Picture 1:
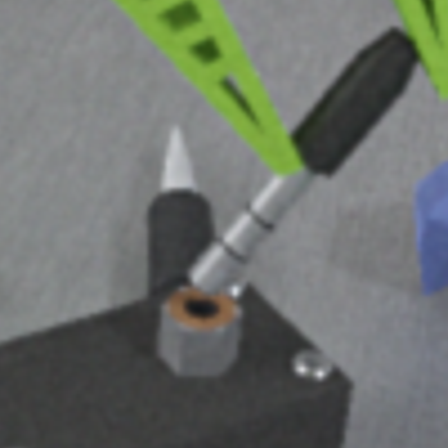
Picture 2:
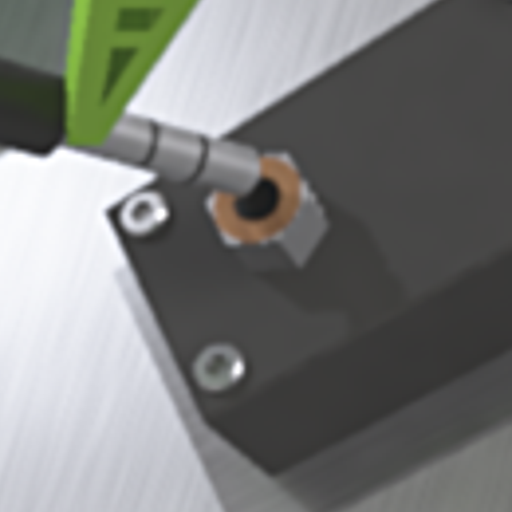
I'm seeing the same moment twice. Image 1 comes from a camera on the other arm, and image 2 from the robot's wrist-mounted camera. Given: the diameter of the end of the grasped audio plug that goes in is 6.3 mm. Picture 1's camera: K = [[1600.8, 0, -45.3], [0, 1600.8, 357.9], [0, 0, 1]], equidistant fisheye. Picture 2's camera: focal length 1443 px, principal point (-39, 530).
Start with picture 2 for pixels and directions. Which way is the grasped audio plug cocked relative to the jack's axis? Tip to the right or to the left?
right
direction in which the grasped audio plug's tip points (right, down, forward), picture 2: [0.88, 0.11, 0.46]
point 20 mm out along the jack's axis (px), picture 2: (207, 132)
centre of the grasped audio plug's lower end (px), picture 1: (201, 286)
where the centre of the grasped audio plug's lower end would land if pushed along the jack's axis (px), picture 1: (199, 311)
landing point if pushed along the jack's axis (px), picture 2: (261, 191)
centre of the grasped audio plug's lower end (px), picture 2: (249, 174)
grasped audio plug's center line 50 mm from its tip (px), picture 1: (386, 66)
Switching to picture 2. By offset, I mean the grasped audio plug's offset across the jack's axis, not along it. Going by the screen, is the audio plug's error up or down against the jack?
The error is up on the screen.
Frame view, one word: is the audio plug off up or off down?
up
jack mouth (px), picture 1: (201, 308)
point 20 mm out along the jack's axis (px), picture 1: (209, 210)
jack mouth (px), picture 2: (257, 199)
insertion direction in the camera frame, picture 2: [0.47, 0.20, 0.86]
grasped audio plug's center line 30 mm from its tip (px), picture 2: (51, 117)
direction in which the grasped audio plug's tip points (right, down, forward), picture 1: [-0.53, 0.68, 0.50]
